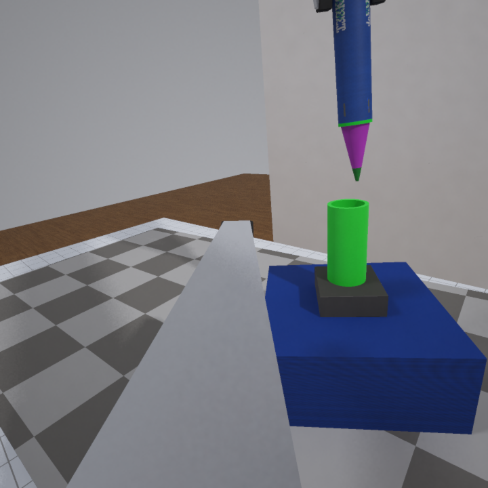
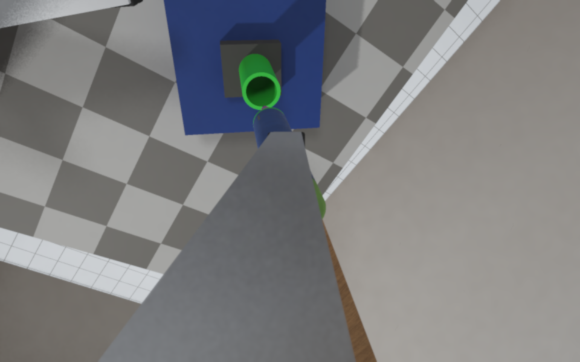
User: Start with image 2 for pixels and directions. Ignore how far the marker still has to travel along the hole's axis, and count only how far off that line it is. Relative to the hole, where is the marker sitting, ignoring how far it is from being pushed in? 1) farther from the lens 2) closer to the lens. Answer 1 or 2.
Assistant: 1

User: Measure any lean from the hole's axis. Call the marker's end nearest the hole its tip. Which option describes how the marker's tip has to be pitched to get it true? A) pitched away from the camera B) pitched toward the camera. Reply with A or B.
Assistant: B

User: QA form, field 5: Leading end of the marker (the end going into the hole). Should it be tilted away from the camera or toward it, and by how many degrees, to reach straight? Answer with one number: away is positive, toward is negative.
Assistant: -3.6°

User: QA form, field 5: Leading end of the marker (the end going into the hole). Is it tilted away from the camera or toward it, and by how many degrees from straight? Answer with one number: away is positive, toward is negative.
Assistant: 3.6°
